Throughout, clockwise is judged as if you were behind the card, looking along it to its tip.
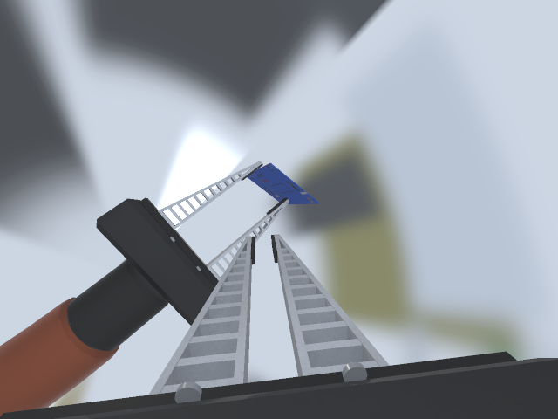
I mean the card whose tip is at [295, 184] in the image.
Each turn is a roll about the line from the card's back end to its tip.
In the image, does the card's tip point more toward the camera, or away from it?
toward

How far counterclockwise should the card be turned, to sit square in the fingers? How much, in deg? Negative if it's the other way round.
16.6

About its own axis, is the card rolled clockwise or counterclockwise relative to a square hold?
clockwise
